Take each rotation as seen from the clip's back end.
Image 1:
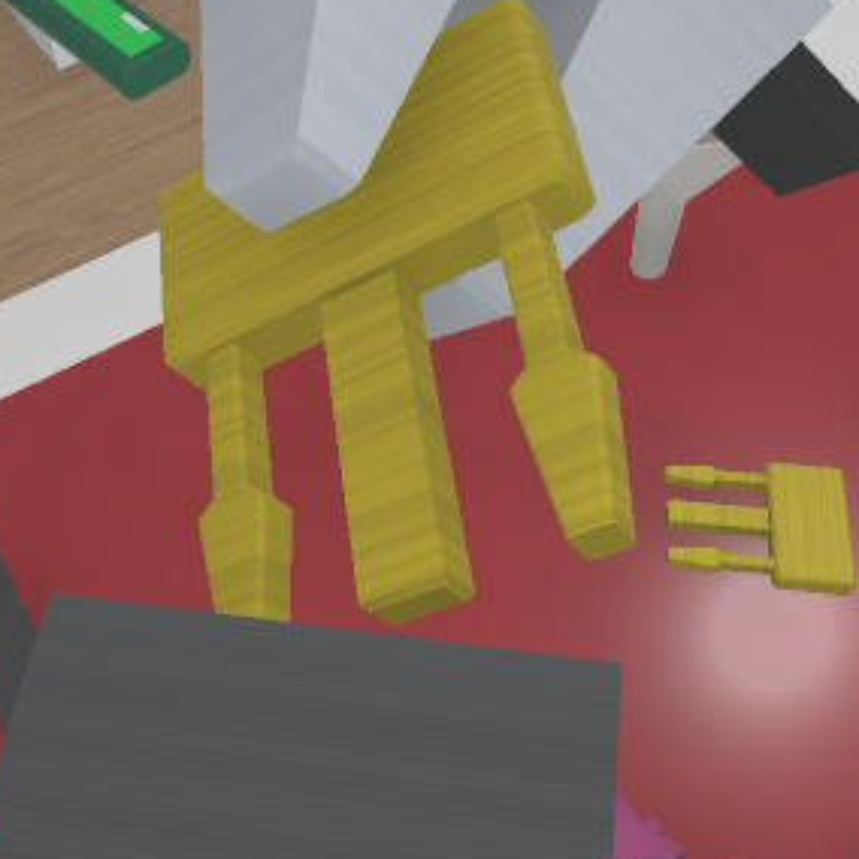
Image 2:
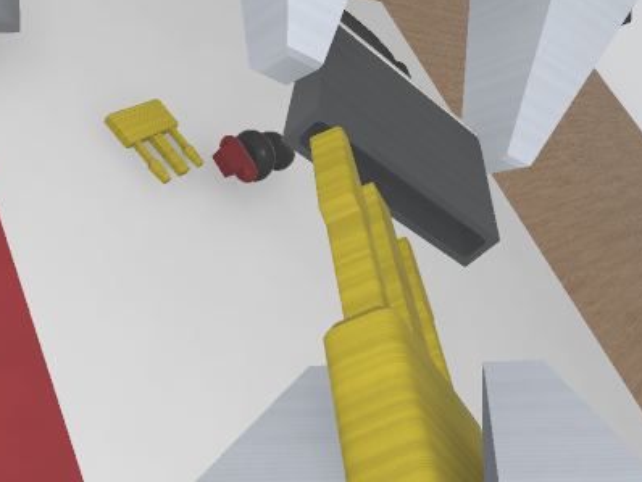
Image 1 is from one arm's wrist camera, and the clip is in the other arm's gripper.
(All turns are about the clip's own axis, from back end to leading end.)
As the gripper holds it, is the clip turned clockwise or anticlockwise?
anticlockwise

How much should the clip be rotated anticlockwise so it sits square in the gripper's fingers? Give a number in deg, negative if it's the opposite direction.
-15.3
